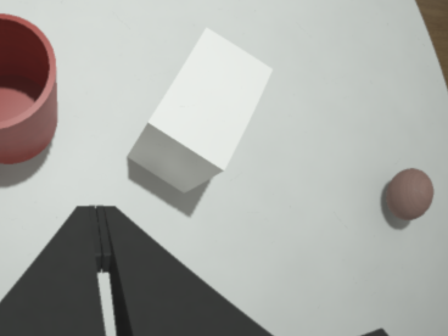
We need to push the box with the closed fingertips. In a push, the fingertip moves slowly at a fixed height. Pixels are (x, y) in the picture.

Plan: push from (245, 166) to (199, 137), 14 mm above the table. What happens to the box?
It slides along with almost no turn.
